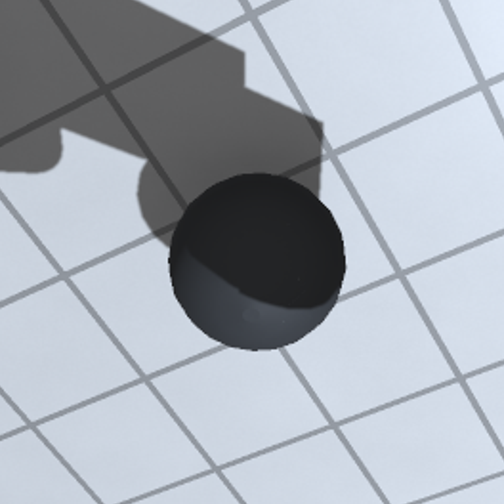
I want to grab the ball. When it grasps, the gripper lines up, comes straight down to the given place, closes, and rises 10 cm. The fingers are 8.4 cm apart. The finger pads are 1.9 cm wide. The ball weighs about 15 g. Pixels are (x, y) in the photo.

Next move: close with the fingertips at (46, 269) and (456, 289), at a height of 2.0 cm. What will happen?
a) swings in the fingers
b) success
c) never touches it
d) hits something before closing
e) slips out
b
